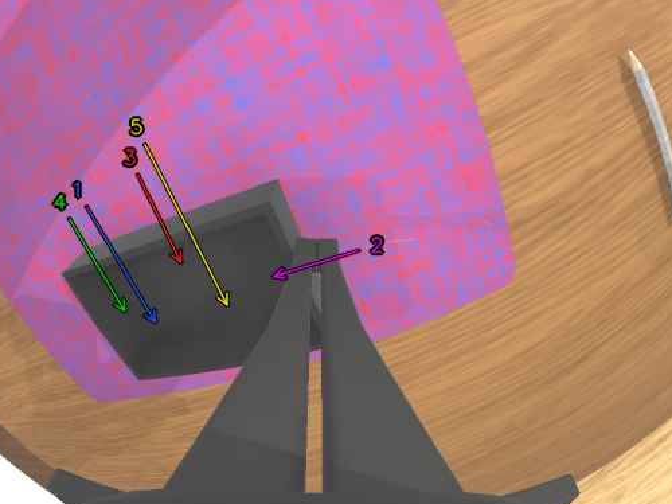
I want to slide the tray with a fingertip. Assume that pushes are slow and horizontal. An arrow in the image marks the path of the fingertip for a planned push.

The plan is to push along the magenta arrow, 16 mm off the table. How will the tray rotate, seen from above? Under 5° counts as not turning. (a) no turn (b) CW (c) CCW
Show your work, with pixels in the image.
The push goes from (358, 250) to (274, 276).
In the image, it goes mostly left.
The center of mass is at (196, 292). Projected to the push's height, it's at (193, 298).
The push's line passes through the center of mass.
Pushing left, through the center of mass, slides it with almost no turn.
Answer: a
